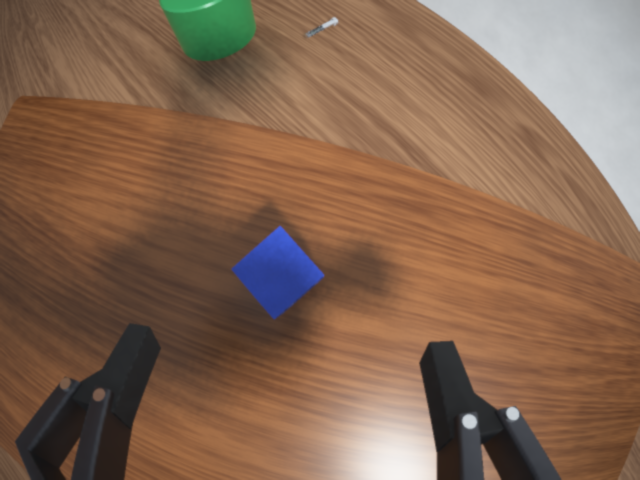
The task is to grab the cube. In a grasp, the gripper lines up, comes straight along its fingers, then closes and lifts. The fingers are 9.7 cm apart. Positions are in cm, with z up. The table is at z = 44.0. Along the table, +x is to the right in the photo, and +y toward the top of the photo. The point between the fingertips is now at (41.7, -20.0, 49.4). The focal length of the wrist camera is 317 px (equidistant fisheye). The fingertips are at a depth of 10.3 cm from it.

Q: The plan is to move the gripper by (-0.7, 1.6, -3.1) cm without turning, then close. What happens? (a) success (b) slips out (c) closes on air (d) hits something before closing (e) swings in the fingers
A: b

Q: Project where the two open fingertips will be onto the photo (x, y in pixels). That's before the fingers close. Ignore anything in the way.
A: (174, 295) and (385, 306)

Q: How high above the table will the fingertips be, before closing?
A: 2.3 cm
